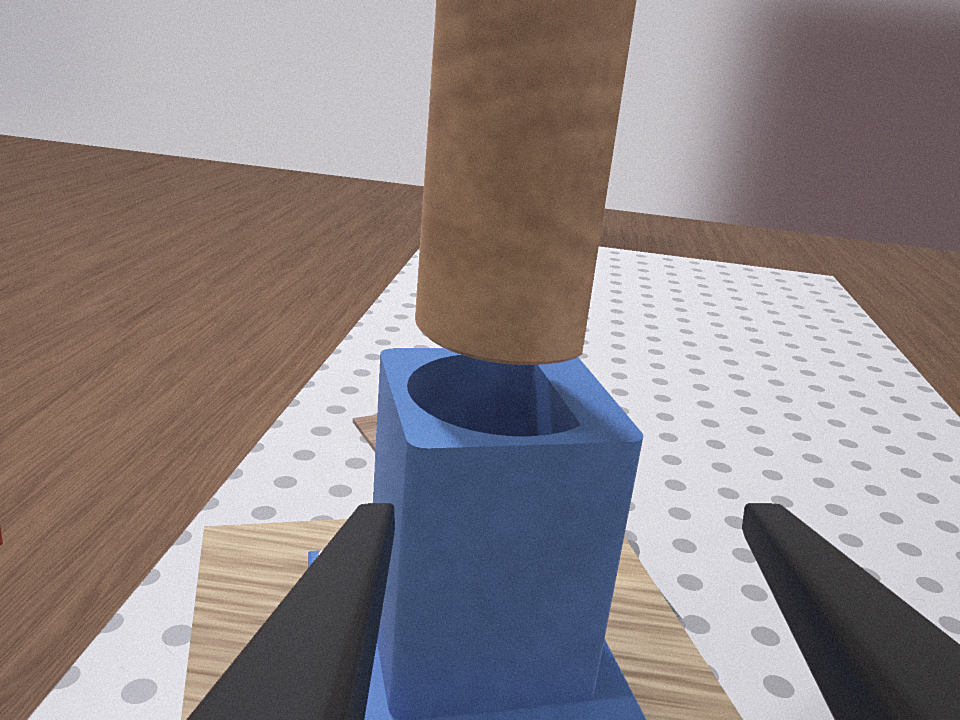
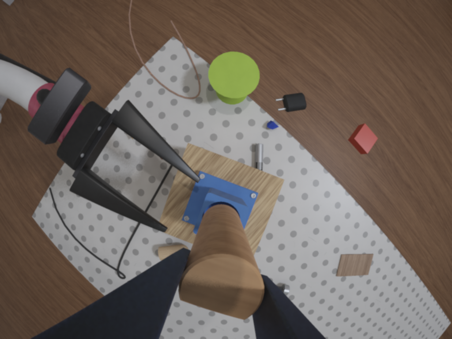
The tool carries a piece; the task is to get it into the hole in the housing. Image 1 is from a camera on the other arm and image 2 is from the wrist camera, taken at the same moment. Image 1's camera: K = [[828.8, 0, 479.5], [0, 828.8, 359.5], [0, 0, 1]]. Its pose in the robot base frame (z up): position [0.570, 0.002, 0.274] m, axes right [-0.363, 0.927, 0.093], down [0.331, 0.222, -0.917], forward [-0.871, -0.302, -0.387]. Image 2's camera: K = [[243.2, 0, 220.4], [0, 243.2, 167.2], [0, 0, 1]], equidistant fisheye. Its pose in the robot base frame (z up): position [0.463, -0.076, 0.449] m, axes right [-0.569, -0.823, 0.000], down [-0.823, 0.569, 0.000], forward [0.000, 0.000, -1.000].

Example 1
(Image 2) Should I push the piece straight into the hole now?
Yes. It's lined up and straight, so slide it straight in.
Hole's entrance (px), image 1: [502, 390]
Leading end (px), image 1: [506, 330]
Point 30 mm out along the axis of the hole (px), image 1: [518, 253]
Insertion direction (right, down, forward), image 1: [-0.09, 0.92, 0.39]
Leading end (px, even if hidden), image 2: [221, 223]
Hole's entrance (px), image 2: [220, 220]
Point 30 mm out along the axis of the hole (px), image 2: [220, 227]
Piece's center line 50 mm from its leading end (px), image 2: [221, 237]
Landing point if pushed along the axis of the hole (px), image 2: [221, 220]
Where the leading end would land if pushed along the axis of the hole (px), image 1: [499, 390]

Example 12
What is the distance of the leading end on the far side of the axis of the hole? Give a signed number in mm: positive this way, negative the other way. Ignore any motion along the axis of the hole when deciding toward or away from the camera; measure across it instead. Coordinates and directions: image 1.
-0.2
